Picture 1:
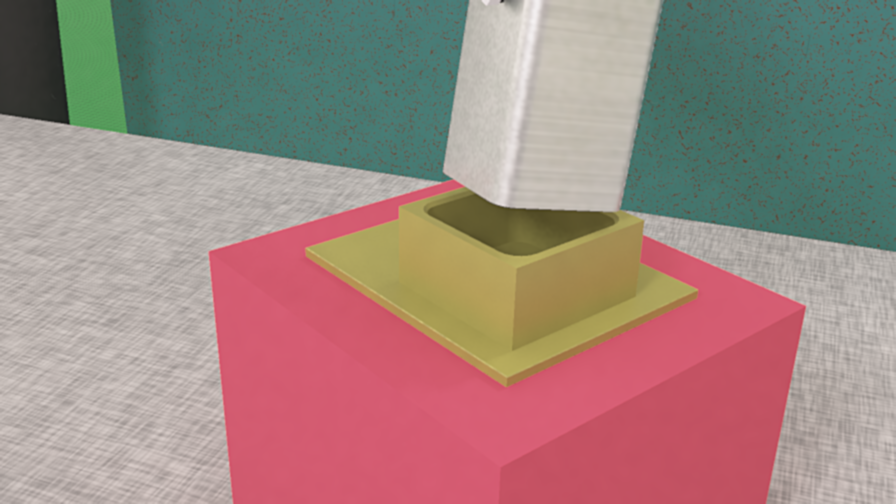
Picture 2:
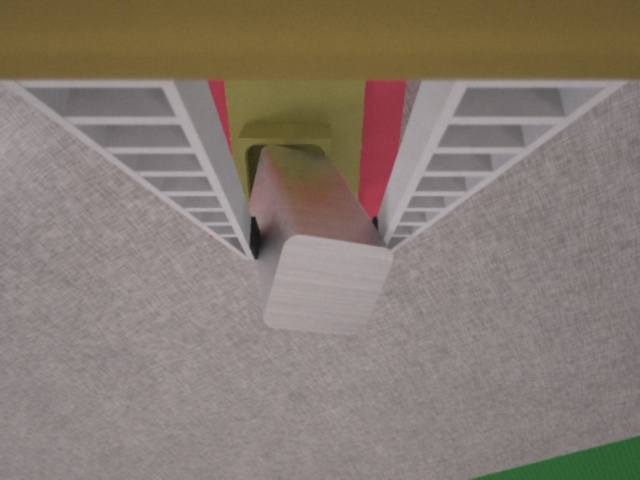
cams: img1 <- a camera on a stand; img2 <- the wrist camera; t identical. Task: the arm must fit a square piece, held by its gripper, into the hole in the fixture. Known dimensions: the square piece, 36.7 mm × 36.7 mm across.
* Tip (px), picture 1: (529, 189)
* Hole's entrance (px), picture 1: (520, 213)
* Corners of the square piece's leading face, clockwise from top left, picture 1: (437, 168), (554, 175), (627, 212), (498, 207)
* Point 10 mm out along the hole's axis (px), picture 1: (522, 177)
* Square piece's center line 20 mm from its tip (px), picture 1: (543, 113)
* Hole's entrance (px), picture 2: (286, 181)
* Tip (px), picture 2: (291, 185)
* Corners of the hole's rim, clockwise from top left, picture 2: (245, 145), (323, 146), (322, 214), (252, 213)
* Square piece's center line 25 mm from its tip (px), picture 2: (298, 207)
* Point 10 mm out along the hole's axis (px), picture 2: (284, 190)
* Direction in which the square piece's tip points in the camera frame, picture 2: [-0.18, -0.51, 0.84]
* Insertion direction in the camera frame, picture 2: [0.02, -0.55, 0.83]
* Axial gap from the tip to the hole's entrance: 5.7 mm
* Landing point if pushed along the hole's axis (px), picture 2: (291, 180)
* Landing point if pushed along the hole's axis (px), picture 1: (528, 209)

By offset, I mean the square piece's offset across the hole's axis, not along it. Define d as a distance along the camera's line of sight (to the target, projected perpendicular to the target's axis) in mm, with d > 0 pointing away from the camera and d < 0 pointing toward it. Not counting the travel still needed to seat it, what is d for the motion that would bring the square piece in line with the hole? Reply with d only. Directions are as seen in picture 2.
0.9

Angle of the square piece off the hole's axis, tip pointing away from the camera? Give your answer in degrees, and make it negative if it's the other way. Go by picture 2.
+5

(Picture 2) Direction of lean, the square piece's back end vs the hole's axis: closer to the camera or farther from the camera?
Closer

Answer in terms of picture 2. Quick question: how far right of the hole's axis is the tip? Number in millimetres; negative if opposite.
+2.9

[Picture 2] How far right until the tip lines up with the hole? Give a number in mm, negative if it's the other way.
-2.9

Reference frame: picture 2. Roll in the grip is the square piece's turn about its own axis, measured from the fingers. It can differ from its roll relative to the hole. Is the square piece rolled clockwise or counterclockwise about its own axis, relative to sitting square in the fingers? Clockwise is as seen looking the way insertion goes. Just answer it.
Clockwise

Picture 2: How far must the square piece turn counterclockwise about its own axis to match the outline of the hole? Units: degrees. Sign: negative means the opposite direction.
+16

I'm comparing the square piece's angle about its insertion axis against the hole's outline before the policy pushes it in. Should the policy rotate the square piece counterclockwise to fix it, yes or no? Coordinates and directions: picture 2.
Yes.

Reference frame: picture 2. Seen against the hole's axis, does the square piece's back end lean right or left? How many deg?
11° right

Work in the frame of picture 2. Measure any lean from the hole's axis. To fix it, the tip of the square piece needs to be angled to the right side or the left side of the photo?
It needs to be angled to the right side.
